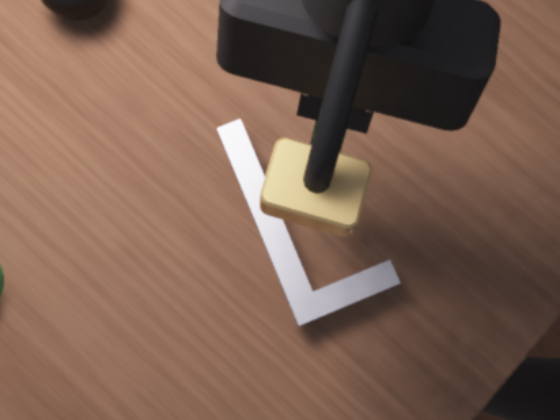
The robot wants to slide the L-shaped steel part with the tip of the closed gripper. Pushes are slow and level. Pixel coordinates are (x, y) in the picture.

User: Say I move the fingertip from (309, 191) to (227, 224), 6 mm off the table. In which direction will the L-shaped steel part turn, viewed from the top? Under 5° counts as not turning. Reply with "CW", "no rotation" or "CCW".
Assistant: CCW
